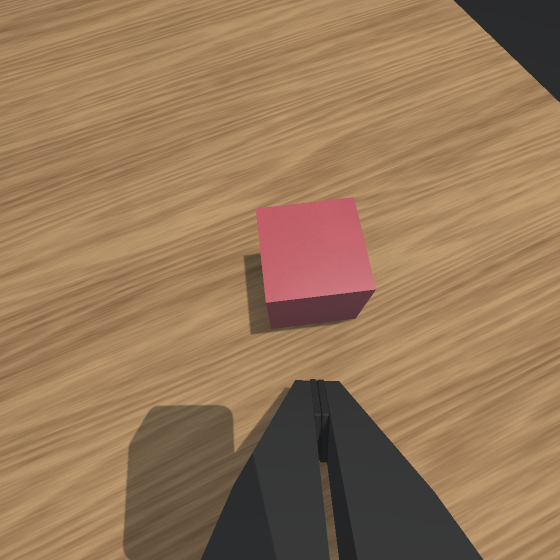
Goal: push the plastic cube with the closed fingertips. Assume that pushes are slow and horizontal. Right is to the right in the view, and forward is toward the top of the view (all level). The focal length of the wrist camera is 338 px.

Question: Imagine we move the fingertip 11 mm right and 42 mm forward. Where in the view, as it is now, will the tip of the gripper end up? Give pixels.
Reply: (339, 290)

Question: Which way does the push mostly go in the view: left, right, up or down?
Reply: up

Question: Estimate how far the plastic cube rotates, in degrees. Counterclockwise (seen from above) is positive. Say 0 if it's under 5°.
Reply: 16

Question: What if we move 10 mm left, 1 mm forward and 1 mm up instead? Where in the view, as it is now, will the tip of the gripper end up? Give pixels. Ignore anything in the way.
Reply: (287, 398)

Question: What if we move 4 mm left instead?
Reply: (305, 400)
